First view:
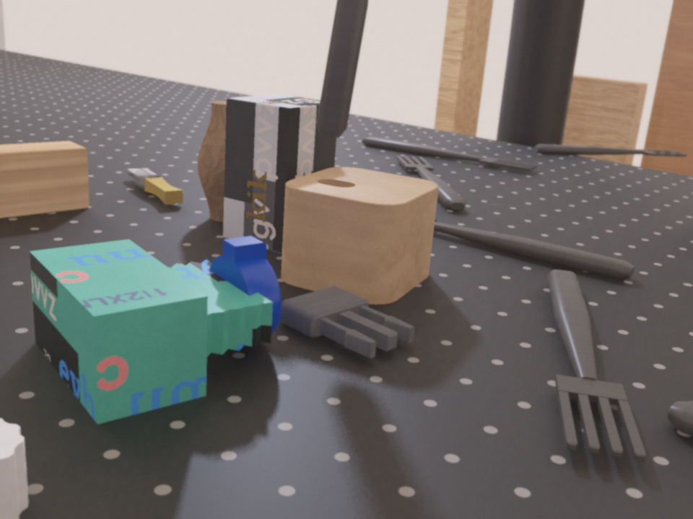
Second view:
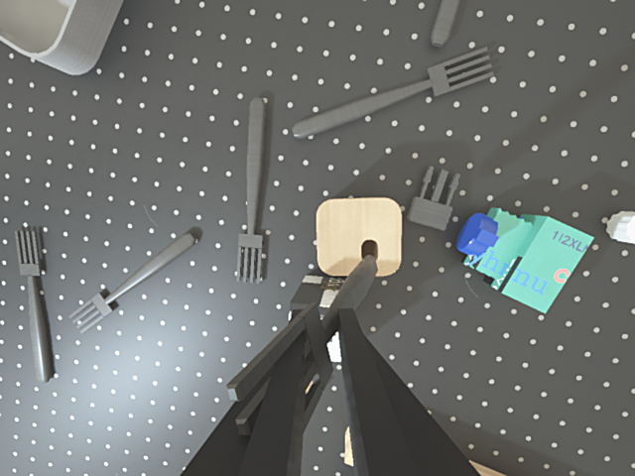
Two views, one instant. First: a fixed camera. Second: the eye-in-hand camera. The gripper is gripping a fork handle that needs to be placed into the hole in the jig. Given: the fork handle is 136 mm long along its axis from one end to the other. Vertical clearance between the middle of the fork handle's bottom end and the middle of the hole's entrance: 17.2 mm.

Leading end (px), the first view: [329, 136]
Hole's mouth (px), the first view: [336, 183]
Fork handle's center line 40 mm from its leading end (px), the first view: [348, 28]
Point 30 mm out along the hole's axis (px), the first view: [341, 103]
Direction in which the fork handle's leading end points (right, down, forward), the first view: [-0.17, 0.97, 0.15]
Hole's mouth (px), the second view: [369, 251]
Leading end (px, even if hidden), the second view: [371, 263]
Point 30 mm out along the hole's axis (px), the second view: [372, 261]
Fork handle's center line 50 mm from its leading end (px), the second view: [355, 287]
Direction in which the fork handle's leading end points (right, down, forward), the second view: [0.31, -0.12, 0.94]
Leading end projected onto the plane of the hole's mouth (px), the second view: [369, 257]
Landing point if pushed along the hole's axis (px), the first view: [326, 181]

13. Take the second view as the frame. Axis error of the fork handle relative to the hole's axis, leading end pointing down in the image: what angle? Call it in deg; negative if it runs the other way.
1

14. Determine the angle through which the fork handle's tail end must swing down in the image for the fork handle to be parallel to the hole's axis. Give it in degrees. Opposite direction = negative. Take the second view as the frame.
1

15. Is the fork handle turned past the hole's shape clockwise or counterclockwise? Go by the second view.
counterclockwise

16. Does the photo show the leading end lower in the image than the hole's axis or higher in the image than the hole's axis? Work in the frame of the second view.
Lower

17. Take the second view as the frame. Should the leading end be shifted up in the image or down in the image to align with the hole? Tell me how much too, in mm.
Up, 4.0 mm

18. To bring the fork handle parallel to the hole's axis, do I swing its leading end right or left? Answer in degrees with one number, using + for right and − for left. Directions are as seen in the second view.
-11

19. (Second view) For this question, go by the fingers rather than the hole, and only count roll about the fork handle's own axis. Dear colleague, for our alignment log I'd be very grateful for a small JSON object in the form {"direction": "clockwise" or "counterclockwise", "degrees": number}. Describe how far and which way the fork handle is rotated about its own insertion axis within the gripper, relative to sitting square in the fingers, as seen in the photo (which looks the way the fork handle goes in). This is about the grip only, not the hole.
{"direction": "counterclockwise", "degrees": 13}

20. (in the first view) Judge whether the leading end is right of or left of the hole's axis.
Left

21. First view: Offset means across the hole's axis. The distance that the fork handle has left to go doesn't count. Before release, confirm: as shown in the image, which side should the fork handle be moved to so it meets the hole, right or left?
Right
